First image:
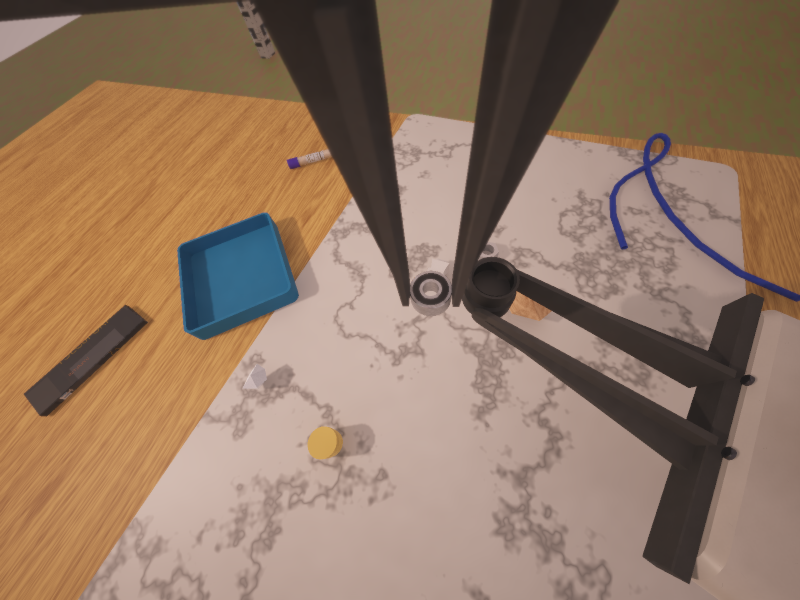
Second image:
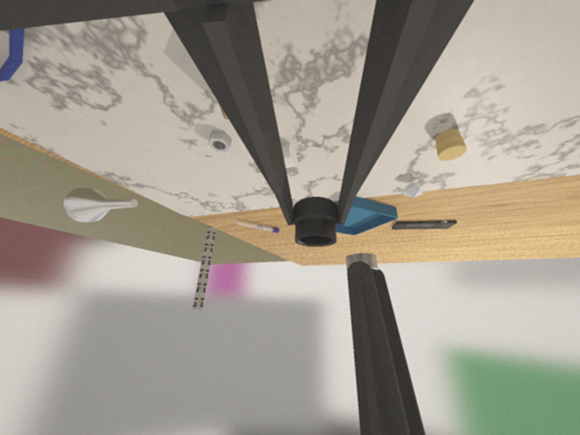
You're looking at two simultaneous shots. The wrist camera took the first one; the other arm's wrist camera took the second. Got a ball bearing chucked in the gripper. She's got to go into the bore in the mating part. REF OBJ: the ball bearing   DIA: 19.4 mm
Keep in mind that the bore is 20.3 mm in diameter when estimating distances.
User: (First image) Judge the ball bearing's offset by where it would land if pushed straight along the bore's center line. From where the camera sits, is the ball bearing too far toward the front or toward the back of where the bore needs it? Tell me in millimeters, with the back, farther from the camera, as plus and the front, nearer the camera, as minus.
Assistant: -21.0 mm
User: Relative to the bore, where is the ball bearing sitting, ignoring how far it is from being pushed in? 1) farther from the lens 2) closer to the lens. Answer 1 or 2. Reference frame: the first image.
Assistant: 2
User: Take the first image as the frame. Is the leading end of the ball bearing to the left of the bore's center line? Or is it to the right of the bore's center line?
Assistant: Left
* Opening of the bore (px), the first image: [494, 277]
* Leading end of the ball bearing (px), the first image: [430, 297]
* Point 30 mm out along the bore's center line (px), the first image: [508, 239]
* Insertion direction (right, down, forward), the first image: [0.07, 0.45, 0.89]
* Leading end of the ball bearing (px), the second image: [360, 256]
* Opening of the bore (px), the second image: [315, 241]
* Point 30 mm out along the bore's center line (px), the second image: [315, 294]
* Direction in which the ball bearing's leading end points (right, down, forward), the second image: [0.01, -0.92, 0.39]
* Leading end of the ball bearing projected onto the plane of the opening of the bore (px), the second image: [360, 249]
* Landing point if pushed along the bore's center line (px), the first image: [430, 301]
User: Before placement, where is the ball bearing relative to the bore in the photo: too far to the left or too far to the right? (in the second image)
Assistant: It's too far to the right.
